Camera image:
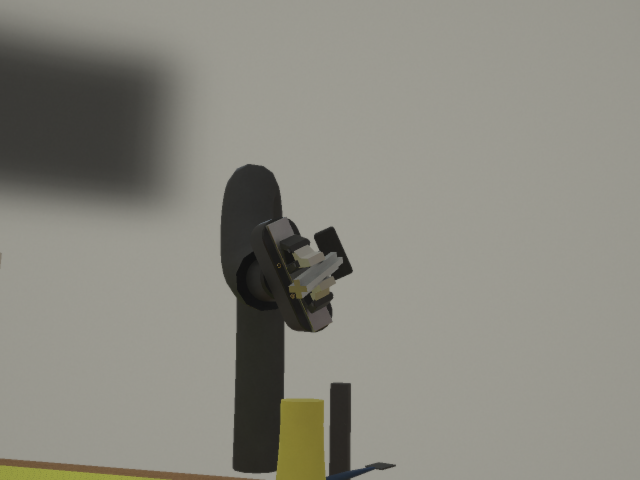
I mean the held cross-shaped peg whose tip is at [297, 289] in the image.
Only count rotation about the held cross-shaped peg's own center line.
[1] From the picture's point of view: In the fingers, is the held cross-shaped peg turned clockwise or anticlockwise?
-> Clockwise
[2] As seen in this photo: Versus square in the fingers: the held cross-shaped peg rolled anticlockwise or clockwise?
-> Clockwise
